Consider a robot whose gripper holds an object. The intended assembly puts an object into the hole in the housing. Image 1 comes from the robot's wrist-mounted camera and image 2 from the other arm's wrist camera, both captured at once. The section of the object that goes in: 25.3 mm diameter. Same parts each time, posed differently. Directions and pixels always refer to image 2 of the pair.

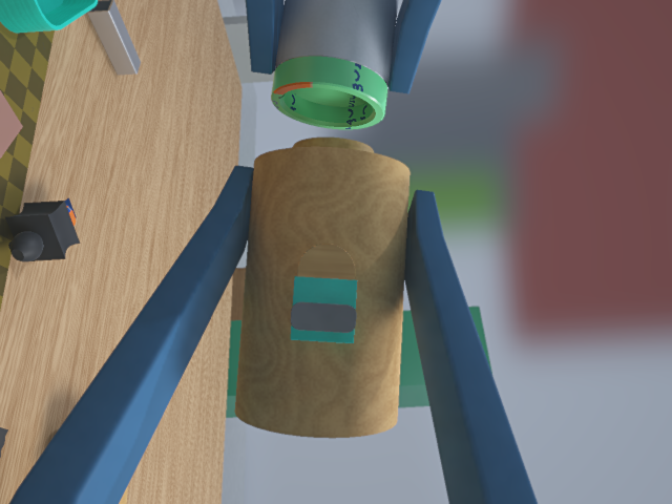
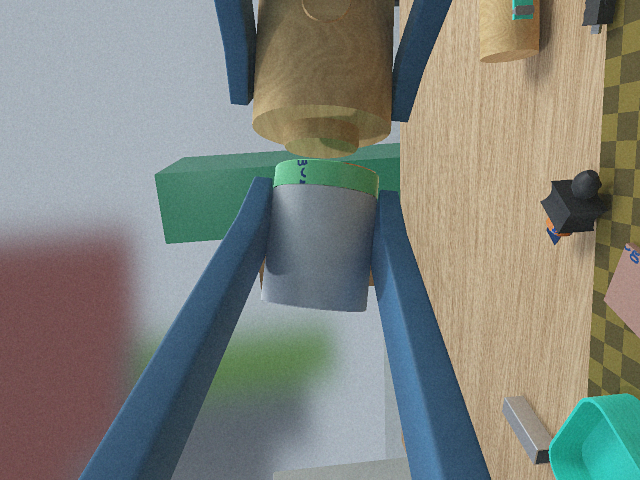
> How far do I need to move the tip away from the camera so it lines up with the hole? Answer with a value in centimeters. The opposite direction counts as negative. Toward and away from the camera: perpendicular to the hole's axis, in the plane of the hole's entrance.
-0.7

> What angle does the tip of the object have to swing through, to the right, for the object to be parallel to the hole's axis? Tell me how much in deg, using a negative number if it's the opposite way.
-3.9
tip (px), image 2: (320, 148)
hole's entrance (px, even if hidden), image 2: (327, 172)

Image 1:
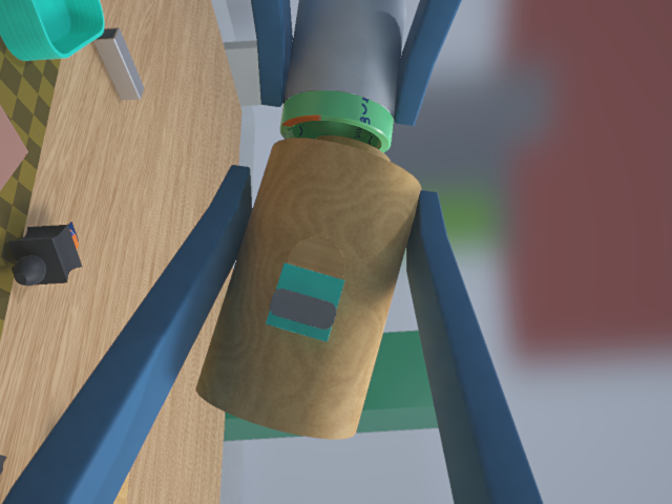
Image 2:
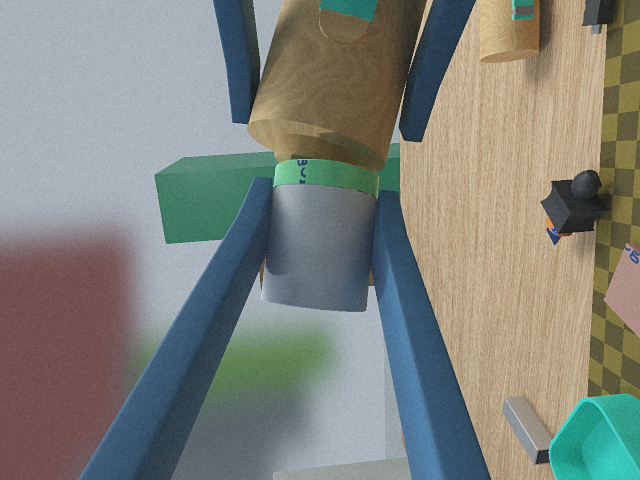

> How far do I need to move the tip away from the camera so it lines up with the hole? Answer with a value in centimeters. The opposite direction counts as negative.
-0.4

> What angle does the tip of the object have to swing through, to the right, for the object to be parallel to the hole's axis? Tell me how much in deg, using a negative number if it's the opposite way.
8.8
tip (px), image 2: (310, 167)
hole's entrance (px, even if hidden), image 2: (327, 172)

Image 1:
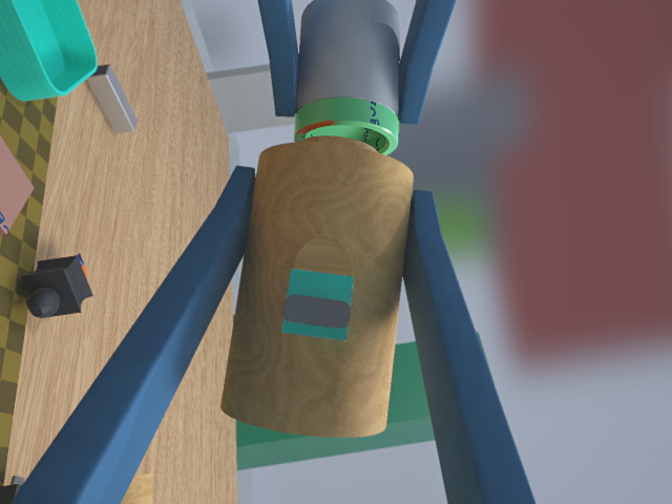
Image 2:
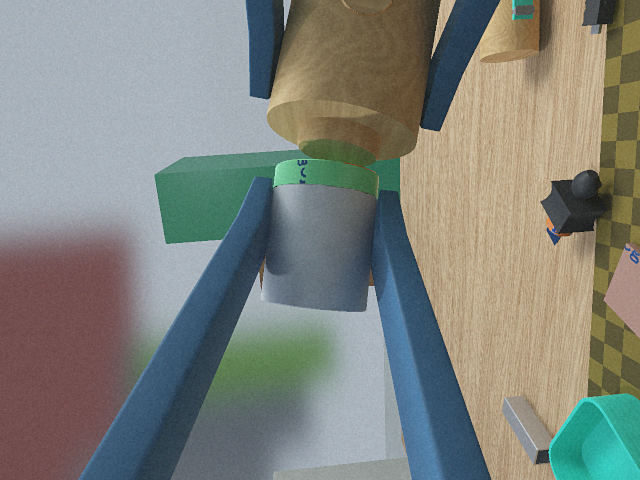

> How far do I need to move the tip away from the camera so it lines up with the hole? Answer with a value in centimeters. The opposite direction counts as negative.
0.6

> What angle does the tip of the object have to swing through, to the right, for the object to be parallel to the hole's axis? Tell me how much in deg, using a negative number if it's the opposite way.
4.7
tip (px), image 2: (337, 153)
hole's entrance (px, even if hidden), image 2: (327, 172)
